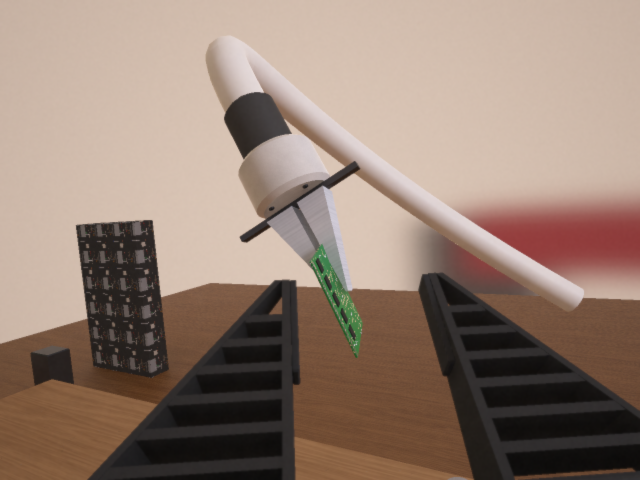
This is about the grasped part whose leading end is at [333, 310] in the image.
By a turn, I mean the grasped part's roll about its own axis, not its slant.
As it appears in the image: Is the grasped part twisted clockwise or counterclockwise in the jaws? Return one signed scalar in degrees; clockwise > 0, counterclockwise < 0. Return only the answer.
8

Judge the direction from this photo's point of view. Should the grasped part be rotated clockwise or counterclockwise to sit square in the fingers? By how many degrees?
Counterclockwise, 8°

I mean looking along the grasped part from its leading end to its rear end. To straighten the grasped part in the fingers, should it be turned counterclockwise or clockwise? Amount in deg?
Counterclockwise, 8°
